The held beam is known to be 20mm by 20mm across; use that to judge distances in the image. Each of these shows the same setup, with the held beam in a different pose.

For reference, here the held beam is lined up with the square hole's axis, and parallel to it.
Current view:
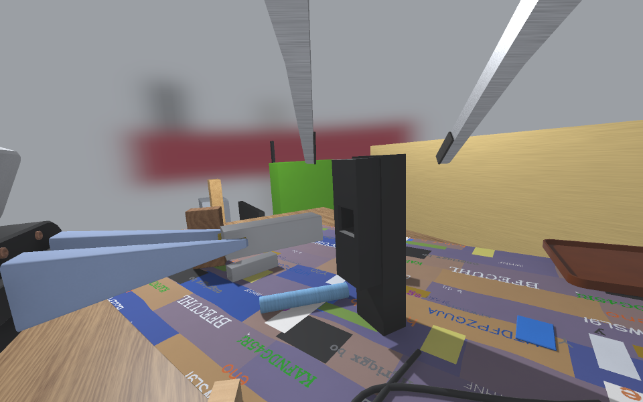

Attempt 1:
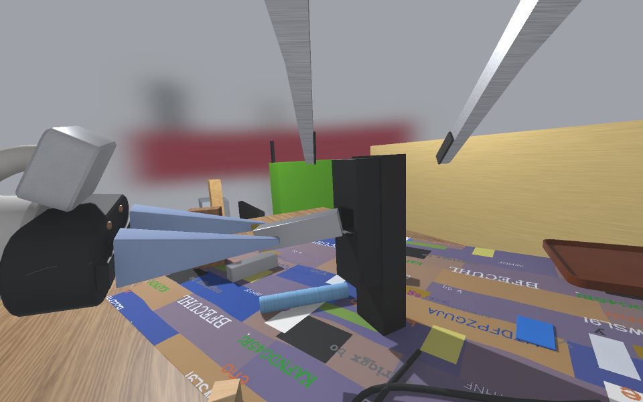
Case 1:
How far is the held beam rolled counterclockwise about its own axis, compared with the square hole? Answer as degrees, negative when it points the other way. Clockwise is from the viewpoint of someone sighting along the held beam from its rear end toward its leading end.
2.2
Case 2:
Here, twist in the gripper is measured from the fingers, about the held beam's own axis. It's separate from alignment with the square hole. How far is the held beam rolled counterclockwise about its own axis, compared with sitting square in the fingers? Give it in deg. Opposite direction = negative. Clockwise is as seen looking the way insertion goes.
15.8
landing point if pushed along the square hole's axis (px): (347, 220)
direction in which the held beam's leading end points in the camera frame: [0.97, -0.21, -0.14]

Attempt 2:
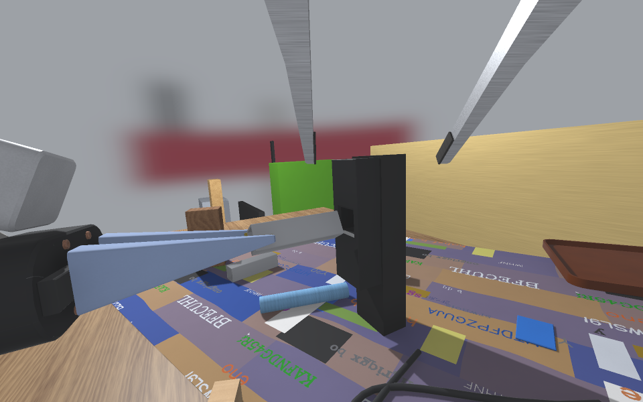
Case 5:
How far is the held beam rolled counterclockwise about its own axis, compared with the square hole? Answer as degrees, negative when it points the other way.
27.8
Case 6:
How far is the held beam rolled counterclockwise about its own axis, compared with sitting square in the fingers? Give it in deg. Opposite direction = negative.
22.1
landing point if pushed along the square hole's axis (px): (343, 223)
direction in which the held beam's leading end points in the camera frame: [0.89, -0.12, 0.45]
